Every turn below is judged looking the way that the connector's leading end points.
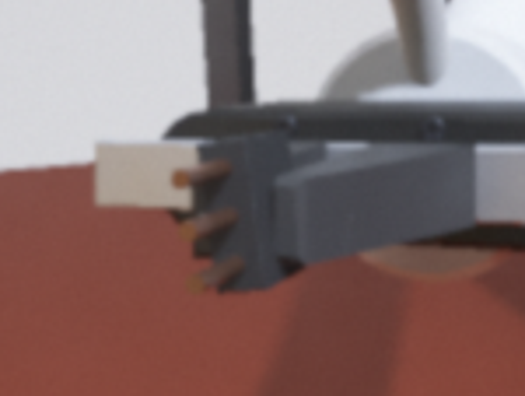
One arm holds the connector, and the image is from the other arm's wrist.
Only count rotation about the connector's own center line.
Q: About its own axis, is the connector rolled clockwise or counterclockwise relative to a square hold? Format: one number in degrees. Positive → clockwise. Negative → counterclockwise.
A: 7
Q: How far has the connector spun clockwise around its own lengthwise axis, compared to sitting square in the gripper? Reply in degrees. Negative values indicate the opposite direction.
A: 7
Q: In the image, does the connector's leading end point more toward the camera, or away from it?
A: toward
